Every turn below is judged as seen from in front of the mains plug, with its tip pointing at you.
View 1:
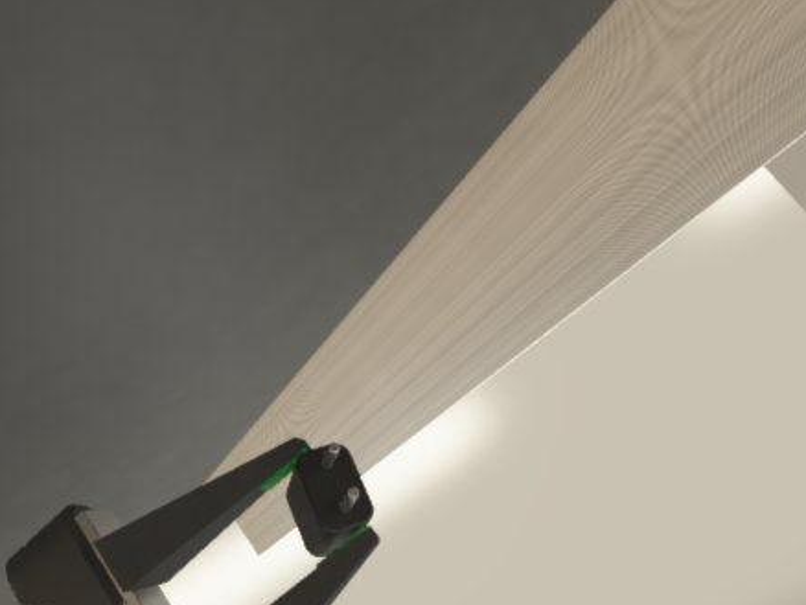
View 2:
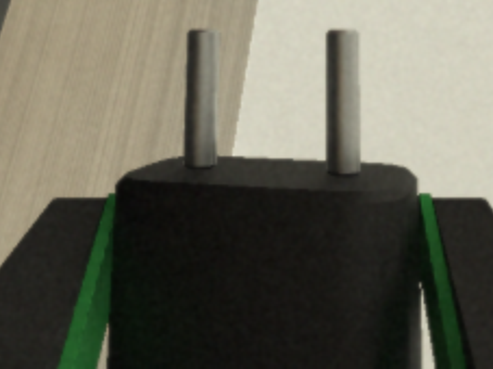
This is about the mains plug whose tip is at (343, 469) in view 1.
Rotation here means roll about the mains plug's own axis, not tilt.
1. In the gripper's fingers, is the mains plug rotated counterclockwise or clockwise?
Clockwise

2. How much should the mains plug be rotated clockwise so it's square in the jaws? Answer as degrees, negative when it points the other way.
-15.0
